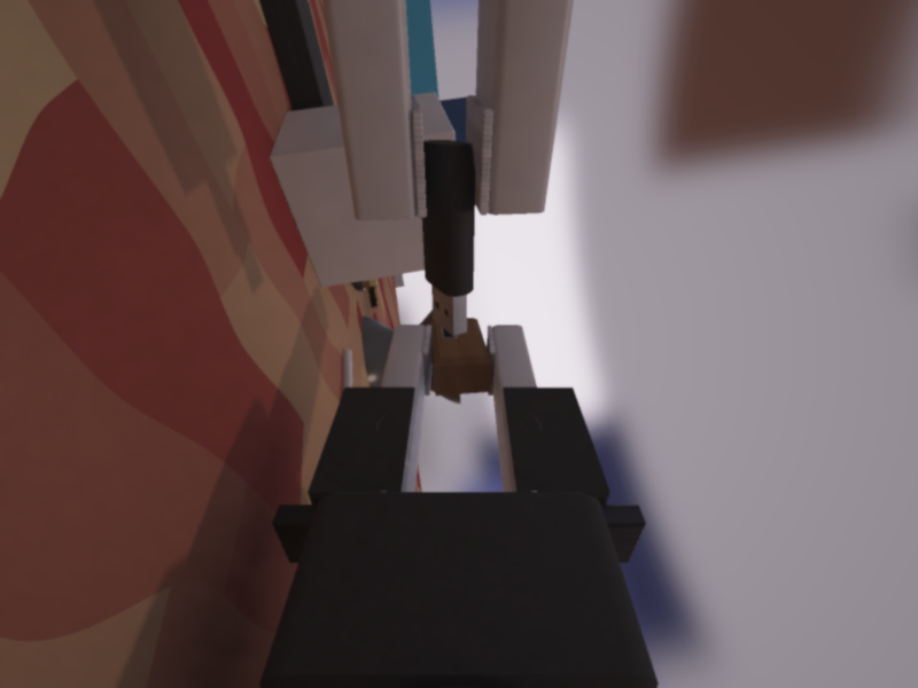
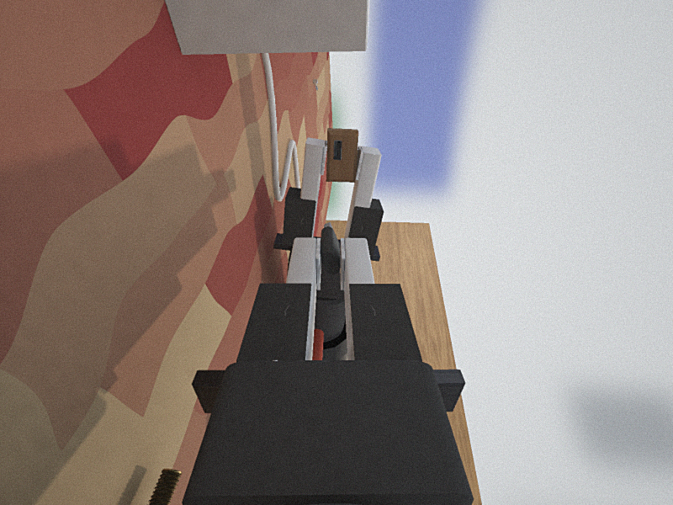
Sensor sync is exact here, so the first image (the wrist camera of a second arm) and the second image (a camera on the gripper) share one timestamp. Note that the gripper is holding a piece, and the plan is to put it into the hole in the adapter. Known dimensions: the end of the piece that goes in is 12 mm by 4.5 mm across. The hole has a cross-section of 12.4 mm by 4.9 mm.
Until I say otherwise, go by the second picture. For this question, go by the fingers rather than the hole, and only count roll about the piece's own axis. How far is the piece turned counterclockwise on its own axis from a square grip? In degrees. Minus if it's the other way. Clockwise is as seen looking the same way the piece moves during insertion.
22

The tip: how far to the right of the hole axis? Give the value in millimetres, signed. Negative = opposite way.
-6.6

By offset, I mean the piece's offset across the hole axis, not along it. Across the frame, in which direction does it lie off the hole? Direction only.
left

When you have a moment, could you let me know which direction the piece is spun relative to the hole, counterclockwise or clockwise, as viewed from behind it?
Counterclockwise

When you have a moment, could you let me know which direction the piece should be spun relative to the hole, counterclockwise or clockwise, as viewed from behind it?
Clockwise

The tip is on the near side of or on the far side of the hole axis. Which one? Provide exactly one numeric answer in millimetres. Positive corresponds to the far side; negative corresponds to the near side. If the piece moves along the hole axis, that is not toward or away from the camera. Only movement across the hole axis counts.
47.8
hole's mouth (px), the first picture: (448,330)
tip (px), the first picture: (449,325)
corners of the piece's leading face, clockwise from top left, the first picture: (432,318), (446,315), (467,332), (452,336)
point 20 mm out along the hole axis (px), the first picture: (447,285)
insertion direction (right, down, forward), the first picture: [0.01, 0.85, 0.52]
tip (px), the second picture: (330,230)
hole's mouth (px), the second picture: (337,150)
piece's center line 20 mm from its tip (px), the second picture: (330,243)
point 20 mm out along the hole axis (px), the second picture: (338,155)
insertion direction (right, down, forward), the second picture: [-0.02, -0.48, 0.88]
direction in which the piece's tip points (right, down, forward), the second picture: [-0.02, -0.47, 0.88]
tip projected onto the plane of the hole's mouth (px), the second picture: (330,215)
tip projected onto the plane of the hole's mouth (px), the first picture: (451,405)
